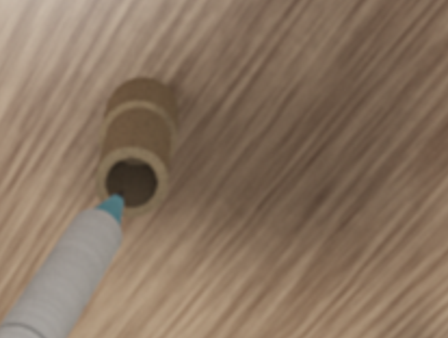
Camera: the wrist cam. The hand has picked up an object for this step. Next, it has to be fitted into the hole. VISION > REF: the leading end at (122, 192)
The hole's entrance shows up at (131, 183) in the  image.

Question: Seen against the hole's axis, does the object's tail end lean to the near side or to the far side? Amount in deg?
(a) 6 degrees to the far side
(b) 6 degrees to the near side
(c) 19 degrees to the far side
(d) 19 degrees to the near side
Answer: a
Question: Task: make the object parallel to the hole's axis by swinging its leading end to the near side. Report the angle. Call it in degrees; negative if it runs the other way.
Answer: -6
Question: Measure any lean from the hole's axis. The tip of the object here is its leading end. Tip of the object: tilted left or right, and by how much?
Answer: Right by 12°
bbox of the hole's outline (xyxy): [104, 157, 157, 208]
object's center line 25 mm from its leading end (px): (95, 235)
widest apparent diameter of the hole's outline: 53 px
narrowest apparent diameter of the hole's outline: 50 px
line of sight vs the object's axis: 31 degrees
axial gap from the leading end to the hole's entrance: 4.9 mm
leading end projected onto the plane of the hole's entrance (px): (123, 186)
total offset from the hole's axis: 2.4 mm
